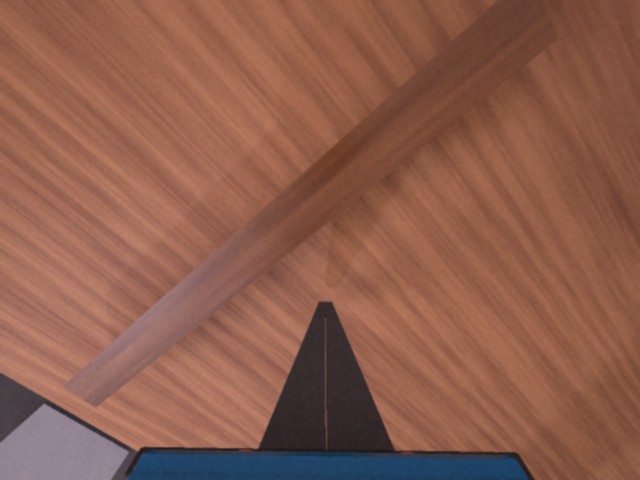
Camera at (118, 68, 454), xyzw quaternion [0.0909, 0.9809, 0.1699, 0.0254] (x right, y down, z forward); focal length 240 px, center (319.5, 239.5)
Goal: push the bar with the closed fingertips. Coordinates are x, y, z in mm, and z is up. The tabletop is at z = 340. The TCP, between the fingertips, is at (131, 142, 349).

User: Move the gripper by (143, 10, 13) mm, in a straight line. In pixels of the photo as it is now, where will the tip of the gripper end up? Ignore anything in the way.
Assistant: (64, 377)

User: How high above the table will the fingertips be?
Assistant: 21 mm

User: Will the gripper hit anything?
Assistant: Yes

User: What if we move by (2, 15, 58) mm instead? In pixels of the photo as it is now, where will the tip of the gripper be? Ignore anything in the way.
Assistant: (326, 460)

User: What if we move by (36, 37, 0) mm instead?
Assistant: (276, 370)
